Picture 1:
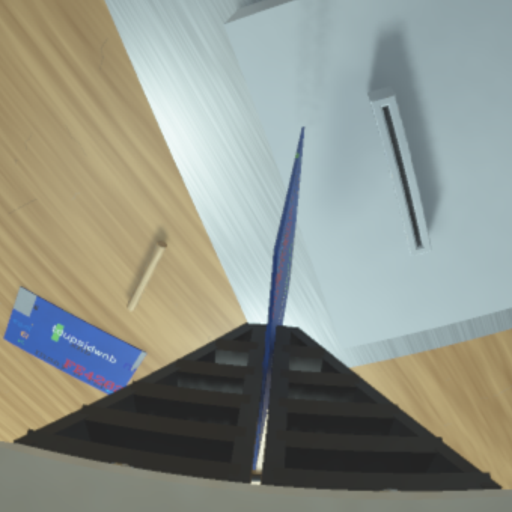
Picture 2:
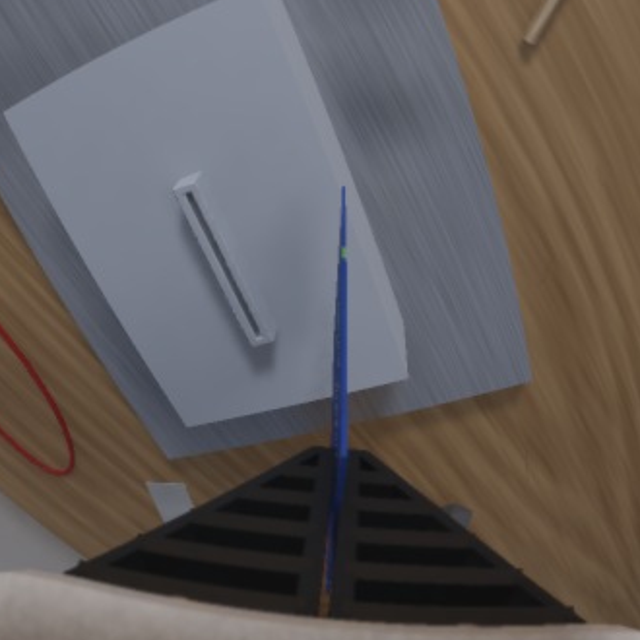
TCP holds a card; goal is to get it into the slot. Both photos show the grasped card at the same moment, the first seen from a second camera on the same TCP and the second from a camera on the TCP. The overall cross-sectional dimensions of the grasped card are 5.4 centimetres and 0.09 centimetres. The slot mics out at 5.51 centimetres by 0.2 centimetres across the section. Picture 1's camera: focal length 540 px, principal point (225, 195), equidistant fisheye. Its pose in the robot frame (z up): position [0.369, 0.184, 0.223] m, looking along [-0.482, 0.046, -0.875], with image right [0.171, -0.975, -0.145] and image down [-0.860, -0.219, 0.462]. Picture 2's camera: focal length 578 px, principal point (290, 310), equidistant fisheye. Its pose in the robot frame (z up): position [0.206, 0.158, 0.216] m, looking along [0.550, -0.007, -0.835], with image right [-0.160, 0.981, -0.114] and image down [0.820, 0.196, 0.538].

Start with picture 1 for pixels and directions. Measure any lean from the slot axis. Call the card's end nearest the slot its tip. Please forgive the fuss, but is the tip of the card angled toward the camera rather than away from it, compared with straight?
No
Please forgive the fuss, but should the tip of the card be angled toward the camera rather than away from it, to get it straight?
Yes
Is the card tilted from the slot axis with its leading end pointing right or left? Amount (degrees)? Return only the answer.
right, 0.8°
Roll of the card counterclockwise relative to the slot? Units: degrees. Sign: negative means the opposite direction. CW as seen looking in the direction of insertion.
-22.2
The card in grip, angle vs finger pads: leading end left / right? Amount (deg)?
right, 3.5°
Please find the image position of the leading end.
(296, 207)
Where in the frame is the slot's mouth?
(404, 181)
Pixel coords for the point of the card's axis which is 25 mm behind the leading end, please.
(290, 239)
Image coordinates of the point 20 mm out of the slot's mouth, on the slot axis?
(414, 210)
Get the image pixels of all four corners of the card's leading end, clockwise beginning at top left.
(301, 130), (304, 130), (290, 275), (288, 275)
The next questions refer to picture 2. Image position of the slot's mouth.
(225, 270)
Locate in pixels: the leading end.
(339, 268)
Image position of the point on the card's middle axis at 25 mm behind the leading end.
(338, 325)
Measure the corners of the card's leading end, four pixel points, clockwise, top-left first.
(341, 190), (345, 190), (336, 334), (333, 334)
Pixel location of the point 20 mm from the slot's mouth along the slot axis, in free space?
(210, 303)
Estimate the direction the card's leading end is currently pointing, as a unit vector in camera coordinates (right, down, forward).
[0.07, -0.63, 0.77]
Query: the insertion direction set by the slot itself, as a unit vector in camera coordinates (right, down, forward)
[0.11, -0.54, 0.84]
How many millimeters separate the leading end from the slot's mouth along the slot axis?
9.5 mm
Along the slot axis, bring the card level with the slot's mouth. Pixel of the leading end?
(340, 254)
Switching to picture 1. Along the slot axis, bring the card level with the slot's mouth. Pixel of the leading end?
(297, 193)
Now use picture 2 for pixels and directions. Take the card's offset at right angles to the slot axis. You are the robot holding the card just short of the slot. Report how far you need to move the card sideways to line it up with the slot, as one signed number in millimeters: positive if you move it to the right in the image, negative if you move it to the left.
-33.3 mm
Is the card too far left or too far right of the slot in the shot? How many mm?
Right, 33.3 mm
